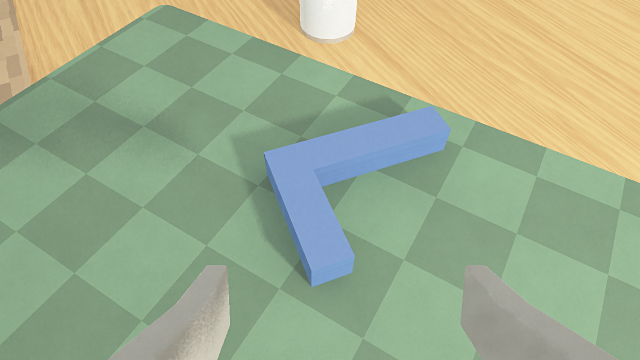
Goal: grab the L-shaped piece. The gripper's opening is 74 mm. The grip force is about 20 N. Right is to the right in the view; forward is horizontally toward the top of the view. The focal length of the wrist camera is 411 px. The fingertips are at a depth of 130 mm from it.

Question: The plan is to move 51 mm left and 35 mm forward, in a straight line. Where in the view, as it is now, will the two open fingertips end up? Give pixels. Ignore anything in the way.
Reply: (100, 204) and (303, 204)

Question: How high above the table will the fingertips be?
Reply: 104 mm

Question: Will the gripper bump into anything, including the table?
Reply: No.

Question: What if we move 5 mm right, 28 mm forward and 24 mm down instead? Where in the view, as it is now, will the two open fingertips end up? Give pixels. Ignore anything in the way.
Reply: (260, 251) and (442, 251)

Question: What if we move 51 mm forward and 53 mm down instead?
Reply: (260, 238) and (409, 238)

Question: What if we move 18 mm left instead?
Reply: (172, 295) and (406, 295)

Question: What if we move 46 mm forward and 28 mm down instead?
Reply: (253, 219) and (422, 219)

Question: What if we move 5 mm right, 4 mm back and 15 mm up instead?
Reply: (234, 290) and (497, 290)

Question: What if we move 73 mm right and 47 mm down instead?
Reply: (426, 341) and (605, 341)
